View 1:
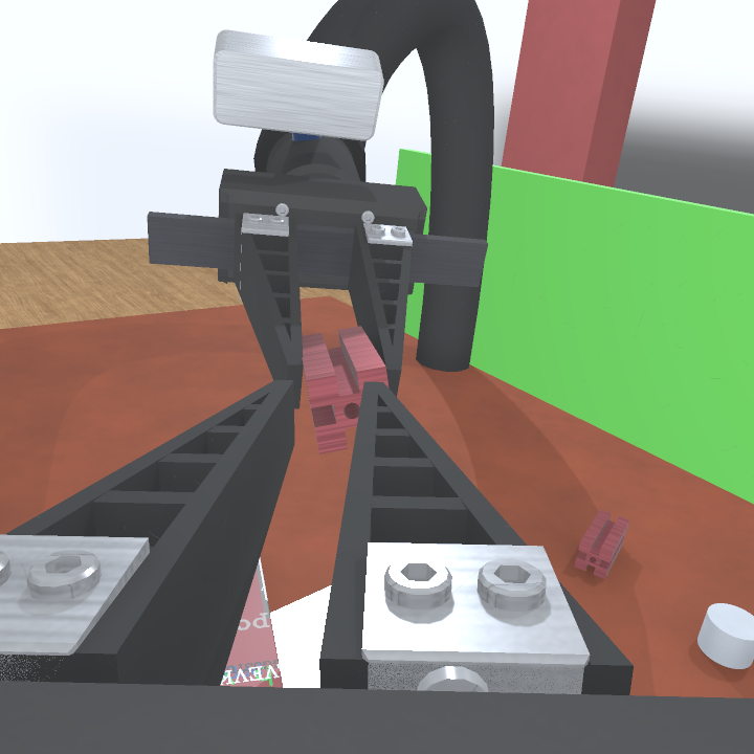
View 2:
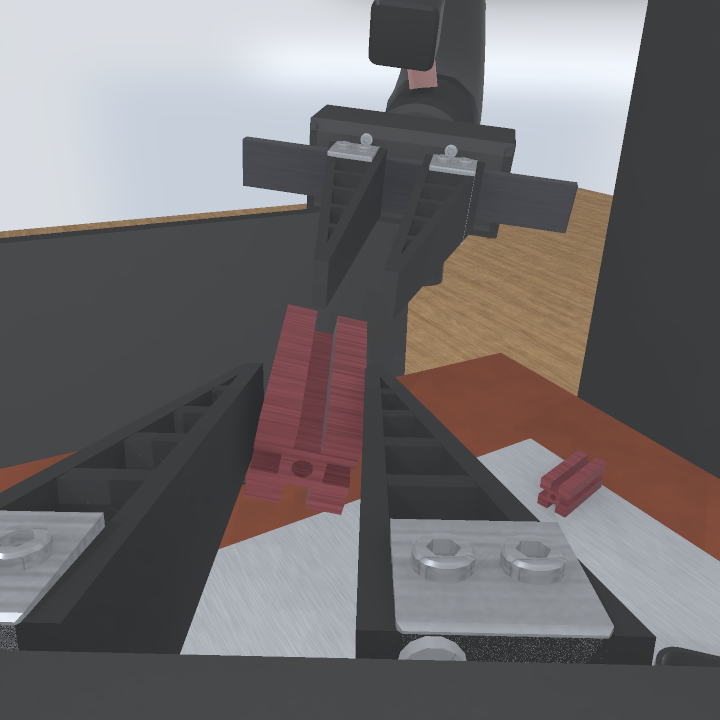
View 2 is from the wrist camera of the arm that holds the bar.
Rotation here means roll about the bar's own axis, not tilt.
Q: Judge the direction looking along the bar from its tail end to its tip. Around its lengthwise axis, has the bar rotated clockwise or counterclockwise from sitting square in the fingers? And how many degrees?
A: clockwise, 13°
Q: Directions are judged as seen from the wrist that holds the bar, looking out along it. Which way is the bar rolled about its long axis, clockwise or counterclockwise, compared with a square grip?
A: clockwise
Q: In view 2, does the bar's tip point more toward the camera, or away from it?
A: away
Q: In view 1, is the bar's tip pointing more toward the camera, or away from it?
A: toward
